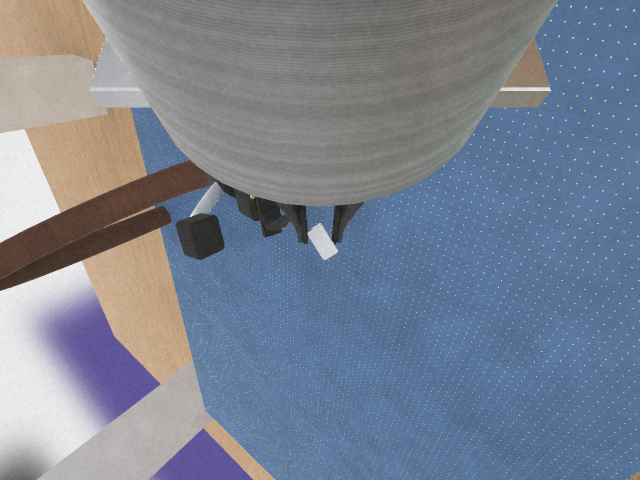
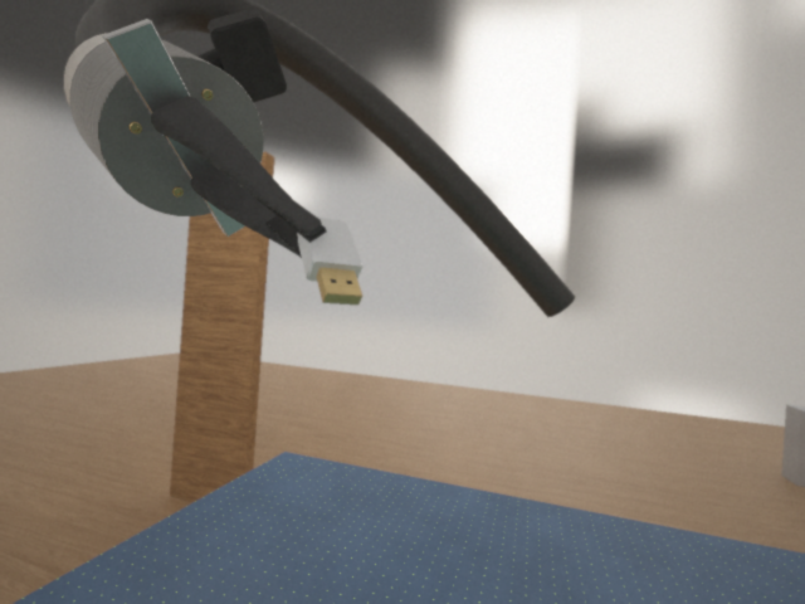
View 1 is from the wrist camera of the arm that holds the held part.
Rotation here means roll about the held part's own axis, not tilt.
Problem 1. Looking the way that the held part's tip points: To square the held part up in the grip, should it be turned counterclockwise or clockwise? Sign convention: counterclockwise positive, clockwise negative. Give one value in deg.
-32
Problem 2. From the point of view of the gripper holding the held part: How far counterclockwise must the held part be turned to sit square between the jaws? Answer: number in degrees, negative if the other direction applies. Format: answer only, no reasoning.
-32
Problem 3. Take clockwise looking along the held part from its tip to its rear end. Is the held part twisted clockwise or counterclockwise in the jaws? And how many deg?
Clockwise, 32°
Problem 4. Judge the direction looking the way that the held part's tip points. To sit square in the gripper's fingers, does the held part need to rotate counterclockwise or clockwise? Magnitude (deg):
Clockwise, 32°
